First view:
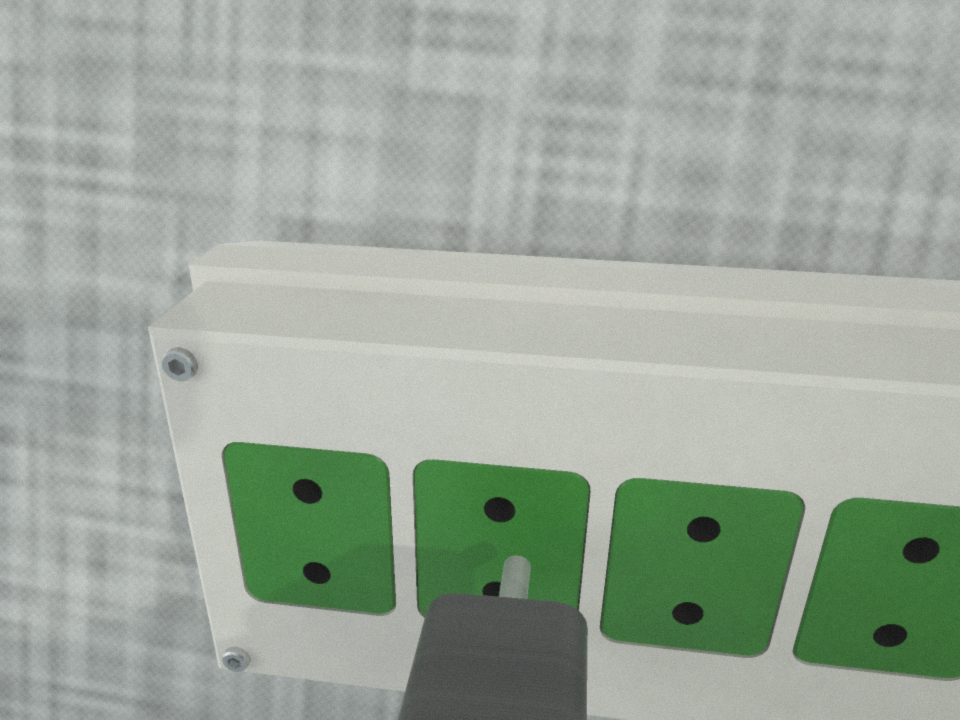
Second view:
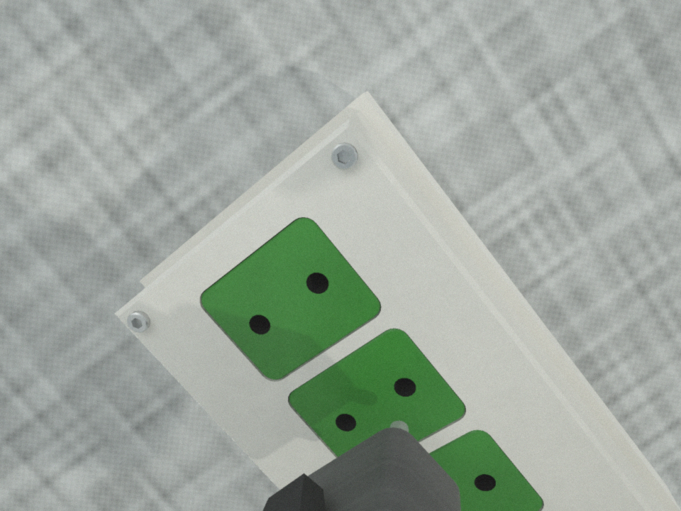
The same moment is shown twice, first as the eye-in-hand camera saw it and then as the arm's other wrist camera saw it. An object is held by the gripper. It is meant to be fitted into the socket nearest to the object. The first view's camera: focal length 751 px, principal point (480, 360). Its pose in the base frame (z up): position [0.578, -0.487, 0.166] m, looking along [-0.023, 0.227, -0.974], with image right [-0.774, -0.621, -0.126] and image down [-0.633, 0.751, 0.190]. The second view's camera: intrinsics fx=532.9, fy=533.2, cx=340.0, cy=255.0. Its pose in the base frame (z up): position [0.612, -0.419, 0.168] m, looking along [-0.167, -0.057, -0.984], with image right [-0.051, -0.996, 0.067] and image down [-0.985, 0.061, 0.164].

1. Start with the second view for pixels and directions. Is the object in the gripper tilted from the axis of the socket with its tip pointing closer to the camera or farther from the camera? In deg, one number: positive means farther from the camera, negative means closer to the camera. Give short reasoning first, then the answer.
Tip at (368, 445)
10 mm back along its center line: (364, 475)
If it were straight, that would be at (364, 475)
The difference has a component of 0.0 px closer to the camera
At about 3.55 px/mm, that's 0.0 / 3.55 = 0.0 mm
Its back end leans asin(0.0 / 10) = 0° that way
Answer: 0
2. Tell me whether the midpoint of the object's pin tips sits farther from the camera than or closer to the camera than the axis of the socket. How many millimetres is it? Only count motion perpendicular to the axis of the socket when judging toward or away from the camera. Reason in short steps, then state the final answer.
The second view: tip at (368, 445), socket at (374, 405)
The first view: tip at (517, 606), socket at (498, 552)
Let g be the gap along the axis, d the offset away from the second view's camera, and s the offset to the right in the second view
s ≈ 0.1 mm
In the second view it looks 9.6 mm out along the axis: 0.58 g + 0.82 d = 9.6
In the first view it looks 4.8 mm across the axis (right is positive): 0.77 d + 0.63 s = 4.8
Solving: g = 7.9 mm, d = 6.2 mm
Answer: Farther, 6.2 mm
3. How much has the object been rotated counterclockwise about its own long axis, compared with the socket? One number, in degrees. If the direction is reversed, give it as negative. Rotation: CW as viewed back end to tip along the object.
2
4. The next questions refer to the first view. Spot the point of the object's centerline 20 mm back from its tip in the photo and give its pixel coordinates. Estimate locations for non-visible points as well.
(505, 708)
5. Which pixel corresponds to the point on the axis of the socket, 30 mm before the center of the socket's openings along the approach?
(474, 695)
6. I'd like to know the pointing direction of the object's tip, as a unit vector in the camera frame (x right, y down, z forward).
[0.14, -0.45, 0.88]
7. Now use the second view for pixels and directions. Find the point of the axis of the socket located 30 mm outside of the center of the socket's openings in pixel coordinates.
(361, 494)
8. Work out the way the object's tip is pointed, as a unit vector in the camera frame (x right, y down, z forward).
[0.15, -0.33, 0.93]
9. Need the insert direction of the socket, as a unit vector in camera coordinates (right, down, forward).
[0.15, -0.33, 0.93]
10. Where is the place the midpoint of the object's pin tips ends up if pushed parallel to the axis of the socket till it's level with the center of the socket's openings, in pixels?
(371, 425)
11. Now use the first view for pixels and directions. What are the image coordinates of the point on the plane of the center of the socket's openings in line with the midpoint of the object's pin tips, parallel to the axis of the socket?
(521, 573)
